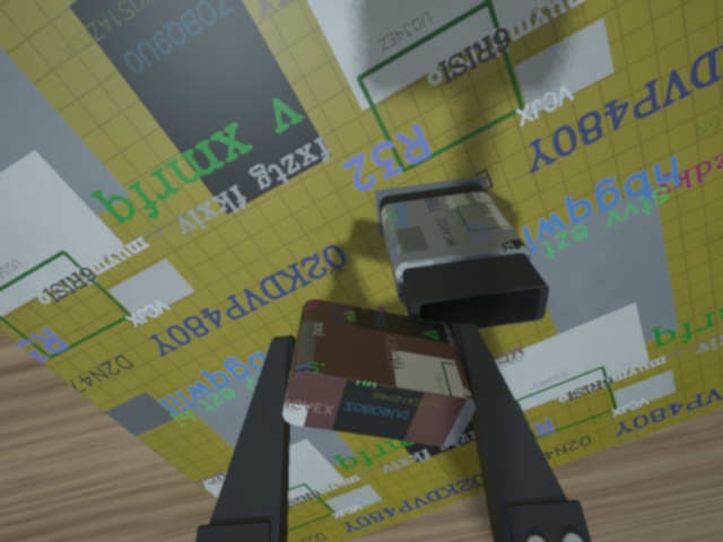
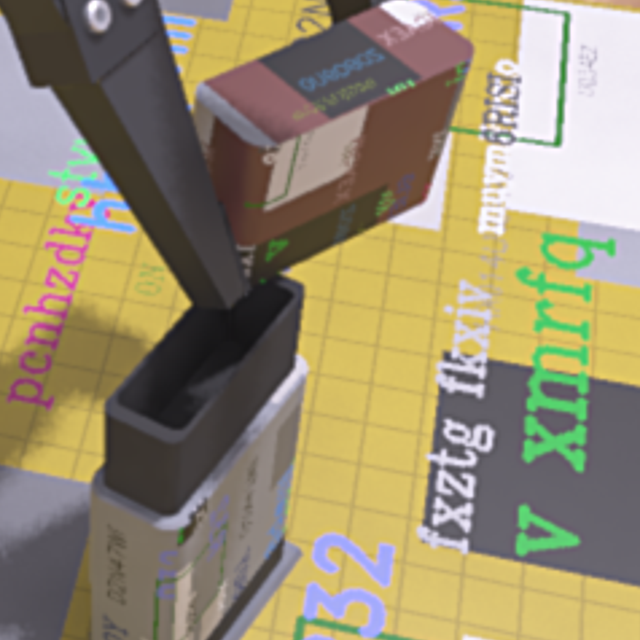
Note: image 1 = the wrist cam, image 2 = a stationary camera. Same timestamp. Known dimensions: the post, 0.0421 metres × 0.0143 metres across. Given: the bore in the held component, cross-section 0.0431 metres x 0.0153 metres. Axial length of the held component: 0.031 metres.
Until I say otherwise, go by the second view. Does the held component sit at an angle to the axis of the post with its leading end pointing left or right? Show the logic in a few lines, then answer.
Leading end at [300, 216]
30 mm back along its center line: [336, 72]
If it were straight, that would be at [318, 70]
The difference has a component of 17.9 px right
At about 6.56 px/mm, that's 17.9 / 6.56 = 2.7 mm
Its tail end leans asin(2.7 / 30) = 5° that way, so its leading end points left
Final answer: Left
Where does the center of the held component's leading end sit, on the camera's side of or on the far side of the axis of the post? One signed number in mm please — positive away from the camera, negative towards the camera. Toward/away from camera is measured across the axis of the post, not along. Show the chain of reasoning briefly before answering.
The second view: leading end at [300, 216], post at [207, 346]
The first view: leading end at [373, 334], post at [479, 311]
Let g be the gap along the axis, d the offset away from the second view's camera, and s the offset to the right in the second view
s ≈ 13.1 mm
In the second view it looks 23.0 mm out along the axis: 0.7 g + 0.71 d - 0.02 s = 23.0
In the first view it looks -31.8 mm across the axis (right is positive): -1.0 d - 0.09 s = -31.8
Solving: g = 2.2 mm, d = 30.6 mm
Final answer: 30.6
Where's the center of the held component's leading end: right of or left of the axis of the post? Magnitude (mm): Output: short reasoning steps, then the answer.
Leading end at [300, 216], post at [207, 346]
Gap along the axis ≈ 2.0 mm
Pushed straight on, it lands at [299, 224]
Its miss has a component of 80.2 px right
Scale that way ≈ 6.14 px/mm
Offset = 80.2 / 6.14 = 13.1 mm
Final answer: Right, 13.1 mm
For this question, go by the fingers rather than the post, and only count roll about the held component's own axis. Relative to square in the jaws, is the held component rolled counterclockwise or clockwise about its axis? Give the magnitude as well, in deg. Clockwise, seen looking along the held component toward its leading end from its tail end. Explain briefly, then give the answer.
Across its leading end, its midline runs from [266, 186] to [336, 247]
Square in the fingers, that would run from [255, 193] to [347, 239]
So it's rolled about 18° clockwise
Final answer: Clockwise, 18 degrees
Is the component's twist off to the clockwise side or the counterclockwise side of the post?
clockwise
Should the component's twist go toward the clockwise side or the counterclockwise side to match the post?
counterclockwise
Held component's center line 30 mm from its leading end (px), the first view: [379, 410]
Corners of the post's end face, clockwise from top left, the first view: [410, 302], [550, 284], [544, 319], [412, 337]
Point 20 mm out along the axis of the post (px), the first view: [501, 359]
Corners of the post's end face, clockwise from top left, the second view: [234, 254], [310, 285], [177, 447], [98, 409]
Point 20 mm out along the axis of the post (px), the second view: [213, 254]
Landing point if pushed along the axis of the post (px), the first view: [372, 329]
